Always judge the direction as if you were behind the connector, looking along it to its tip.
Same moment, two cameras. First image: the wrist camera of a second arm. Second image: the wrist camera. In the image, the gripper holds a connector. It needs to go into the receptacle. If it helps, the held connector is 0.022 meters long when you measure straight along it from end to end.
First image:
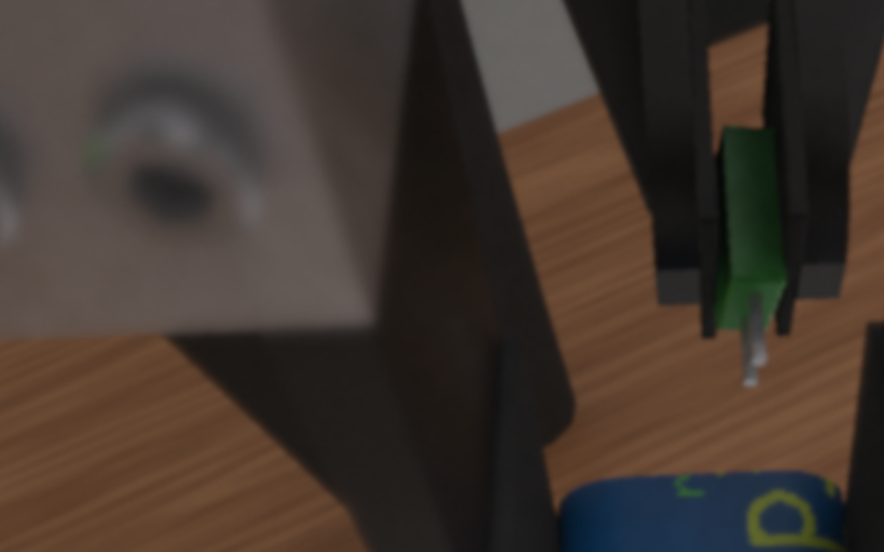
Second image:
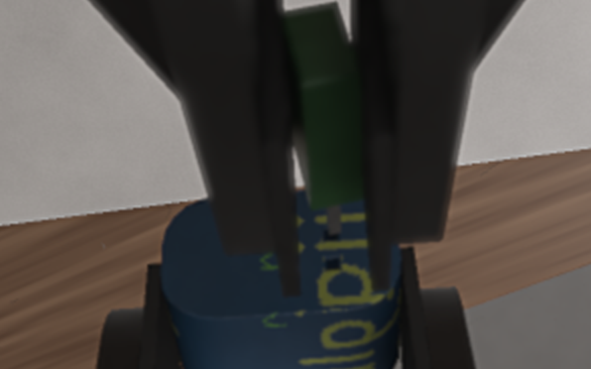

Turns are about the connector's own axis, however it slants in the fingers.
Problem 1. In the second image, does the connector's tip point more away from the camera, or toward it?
away
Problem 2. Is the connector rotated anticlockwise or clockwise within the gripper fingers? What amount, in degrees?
10° anticlockwise
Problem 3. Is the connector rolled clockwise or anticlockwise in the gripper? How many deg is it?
10° anticlockwise
